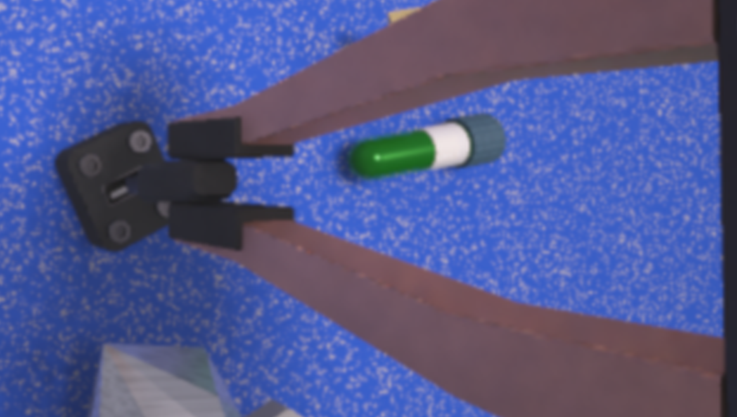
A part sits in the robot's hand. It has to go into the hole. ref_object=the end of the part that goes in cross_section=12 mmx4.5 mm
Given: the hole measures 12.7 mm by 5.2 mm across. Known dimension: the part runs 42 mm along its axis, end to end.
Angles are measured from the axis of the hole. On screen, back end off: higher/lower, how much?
Higher, 4°
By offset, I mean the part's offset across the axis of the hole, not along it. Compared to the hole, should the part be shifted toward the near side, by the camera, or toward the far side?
Toward the near side, 1.2 mm.
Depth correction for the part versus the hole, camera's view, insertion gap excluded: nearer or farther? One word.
nearer
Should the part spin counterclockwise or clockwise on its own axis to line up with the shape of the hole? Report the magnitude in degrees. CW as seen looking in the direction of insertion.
24 degrees counterclockwise
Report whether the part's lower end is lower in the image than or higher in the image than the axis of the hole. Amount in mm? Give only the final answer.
0.8 mm higher
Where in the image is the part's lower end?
(147, 185)
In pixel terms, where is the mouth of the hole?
(126, 185)
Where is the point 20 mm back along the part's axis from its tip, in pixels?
(176, 182)
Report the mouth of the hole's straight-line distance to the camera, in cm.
20.9 cm
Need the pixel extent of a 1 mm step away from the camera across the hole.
3.4
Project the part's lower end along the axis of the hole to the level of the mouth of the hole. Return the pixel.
(130, 183)
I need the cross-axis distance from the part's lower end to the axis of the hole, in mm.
1.4
